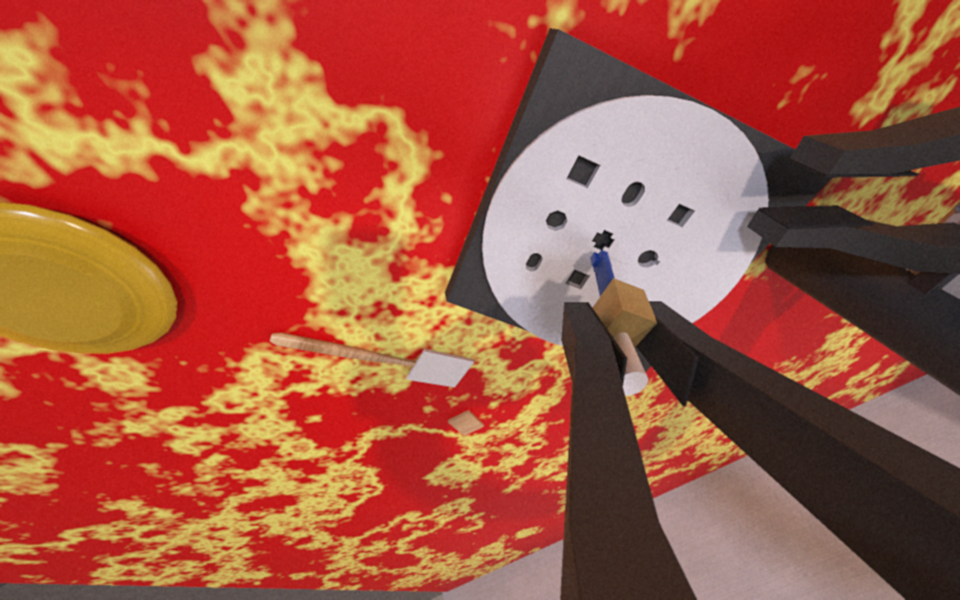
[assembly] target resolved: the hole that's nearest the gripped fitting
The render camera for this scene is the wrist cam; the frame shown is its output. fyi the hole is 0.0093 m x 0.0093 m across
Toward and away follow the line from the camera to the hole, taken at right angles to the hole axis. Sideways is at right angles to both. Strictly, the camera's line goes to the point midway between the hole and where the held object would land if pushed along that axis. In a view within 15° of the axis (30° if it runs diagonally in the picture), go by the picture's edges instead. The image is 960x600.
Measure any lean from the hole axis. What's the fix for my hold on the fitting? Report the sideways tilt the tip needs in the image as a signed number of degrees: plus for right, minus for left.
-6°
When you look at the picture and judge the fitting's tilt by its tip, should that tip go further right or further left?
The tip should go further left.
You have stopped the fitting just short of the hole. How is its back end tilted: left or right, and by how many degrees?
Left, 6°
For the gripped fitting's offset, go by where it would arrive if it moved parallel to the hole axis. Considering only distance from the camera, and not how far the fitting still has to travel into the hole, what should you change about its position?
Move it closer to the camera
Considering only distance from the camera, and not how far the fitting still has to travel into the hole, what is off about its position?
It is too far from the camera
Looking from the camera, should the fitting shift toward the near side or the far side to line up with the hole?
Near side
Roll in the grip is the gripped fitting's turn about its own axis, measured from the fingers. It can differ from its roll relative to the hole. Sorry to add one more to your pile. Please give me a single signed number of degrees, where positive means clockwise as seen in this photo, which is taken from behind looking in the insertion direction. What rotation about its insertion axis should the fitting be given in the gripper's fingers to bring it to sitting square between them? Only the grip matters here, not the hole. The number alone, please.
-20
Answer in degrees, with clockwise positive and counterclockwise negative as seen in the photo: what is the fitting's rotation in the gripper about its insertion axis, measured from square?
+20°
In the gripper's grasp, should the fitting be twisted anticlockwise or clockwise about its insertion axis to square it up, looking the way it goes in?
Anticlockwise
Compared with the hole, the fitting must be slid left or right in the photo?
Right
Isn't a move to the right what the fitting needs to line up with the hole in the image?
Yes
